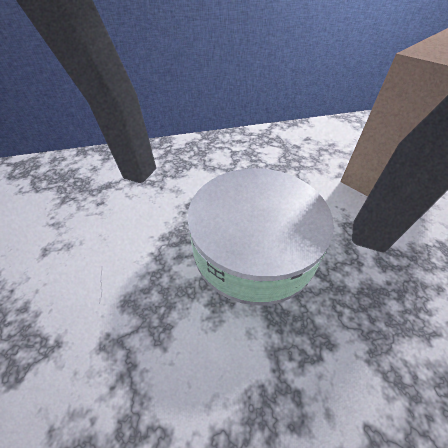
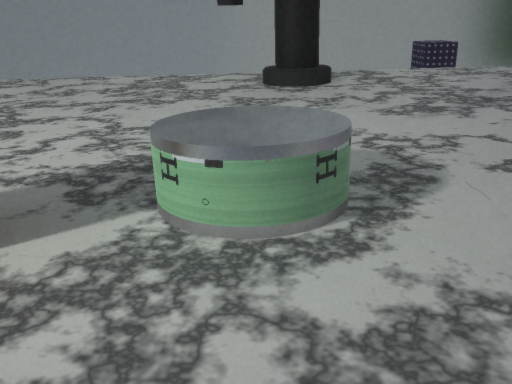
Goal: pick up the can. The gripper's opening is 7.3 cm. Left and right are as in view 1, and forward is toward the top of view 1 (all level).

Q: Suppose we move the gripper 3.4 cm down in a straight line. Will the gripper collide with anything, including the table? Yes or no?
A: No
